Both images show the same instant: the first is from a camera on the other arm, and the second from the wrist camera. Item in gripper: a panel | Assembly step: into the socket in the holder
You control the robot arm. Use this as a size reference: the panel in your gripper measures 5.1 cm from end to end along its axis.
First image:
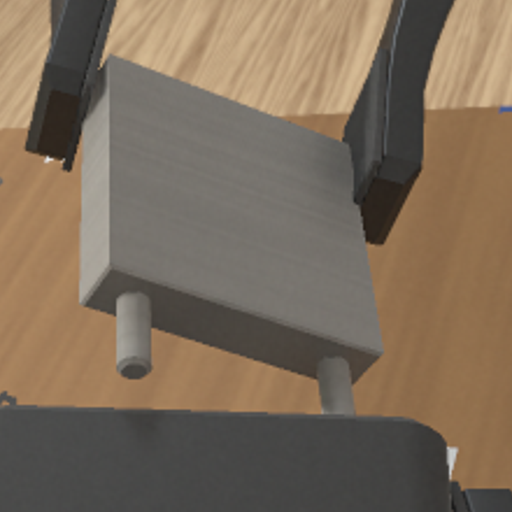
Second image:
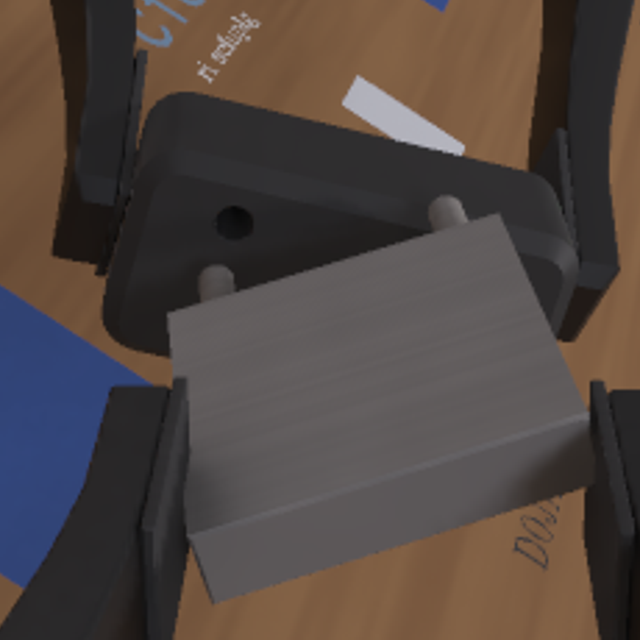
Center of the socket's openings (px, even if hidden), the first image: (216, 435)
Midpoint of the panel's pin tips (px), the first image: (240, 404)
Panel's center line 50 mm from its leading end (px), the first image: (218, 121)
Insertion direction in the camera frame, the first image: [-0.07, 0.68, -0.73]
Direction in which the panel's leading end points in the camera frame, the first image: [0.02, 0.68, -0.73]
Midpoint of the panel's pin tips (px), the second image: (330, 243)
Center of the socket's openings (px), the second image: (347, 250)
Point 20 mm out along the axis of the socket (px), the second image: (355, 336)
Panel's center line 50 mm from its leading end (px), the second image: (398, 506)
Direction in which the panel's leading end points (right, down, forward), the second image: [-0.16, -0.35, 0.92]
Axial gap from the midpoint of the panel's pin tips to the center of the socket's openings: 3.2 mm
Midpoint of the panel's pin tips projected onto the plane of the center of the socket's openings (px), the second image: (329, 230)
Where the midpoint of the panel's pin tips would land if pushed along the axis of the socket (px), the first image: (239, 426)
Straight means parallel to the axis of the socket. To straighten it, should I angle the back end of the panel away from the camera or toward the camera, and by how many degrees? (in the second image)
Toward the camera, 2 degrees
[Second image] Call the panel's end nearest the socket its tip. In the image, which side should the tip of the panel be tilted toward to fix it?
Right
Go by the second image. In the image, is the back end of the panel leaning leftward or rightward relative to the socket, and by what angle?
Rightward, 5°
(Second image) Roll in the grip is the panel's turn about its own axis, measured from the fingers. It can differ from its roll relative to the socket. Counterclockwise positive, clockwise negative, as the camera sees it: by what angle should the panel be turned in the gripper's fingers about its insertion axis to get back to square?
-14°
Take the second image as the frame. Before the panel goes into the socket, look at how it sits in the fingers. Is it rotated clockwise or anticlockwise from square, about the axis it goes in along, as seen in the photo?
It's rotated anticlockwise from square.
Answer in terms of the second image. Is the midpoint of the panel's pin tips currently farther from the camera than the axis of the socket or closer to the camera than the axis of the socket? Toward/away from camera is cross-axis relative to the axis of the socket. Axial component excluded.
Closer
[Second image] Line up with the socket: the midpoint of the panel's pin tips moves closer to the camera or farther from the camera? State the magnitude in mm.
Farther, 2.9 mm
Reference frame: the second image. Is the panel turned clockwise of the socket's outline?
No.
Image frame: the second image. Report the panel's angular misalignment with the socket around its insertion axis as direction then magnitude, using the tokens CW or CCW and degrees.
CCW 30
